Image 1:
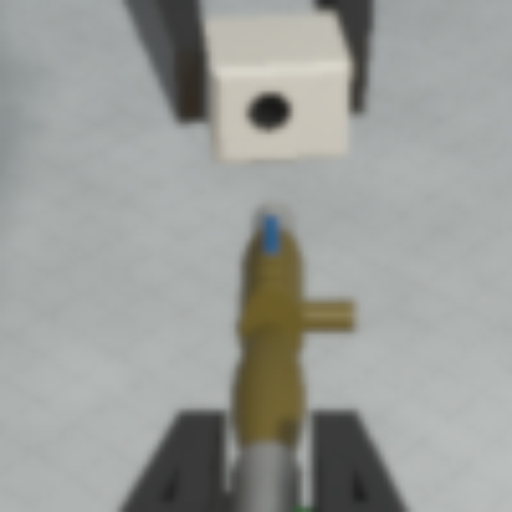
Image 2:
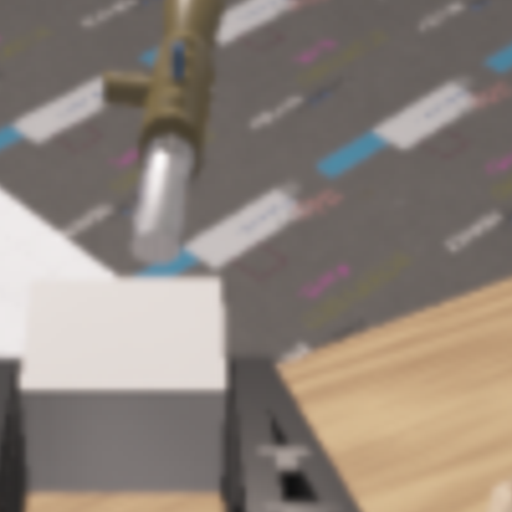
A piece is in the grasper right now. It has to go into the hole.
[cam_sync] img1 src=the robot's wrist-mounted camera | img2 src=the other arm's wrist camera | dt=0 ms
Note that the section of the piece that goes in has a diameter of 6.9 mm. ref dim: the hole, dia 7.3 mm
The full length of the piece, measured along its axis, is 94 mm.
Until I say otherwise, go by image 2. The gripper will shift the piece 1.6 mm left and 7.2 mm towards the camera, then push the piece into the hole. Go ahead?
Not yet. Swing the piece's tail end 7 degrees left and 8 degrees away from the camera, pivoting on its tip. Then make that move, and guide it straight in.
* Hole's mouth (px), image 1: [269, 111]
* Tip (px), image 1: [274, 221]
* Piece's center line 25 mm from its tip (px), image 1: [271, 299]
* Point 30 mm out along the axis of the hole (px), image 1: [291, 212]
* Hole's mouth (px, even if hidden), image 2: [142, 319]
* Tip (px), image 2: [155, 248]
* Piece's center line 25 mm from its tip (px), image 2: [176, 117]
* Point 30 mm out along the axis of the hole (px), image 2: [143, 163]
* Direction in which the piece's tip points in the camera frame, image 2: [-0.12, 0.77, -0.62]
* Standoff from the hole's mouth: 21.0 mm
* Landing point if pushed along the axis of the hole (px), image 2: [155, 361]
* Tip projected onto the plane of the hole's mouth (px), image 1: [260, 151]

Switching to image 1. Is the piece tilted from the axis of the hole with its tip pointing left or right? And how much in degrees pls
6 degrees right

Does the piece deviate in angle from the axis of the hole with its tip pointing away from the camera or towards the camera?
Away

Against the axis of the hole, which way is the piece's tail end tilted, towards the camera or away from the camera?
Towards
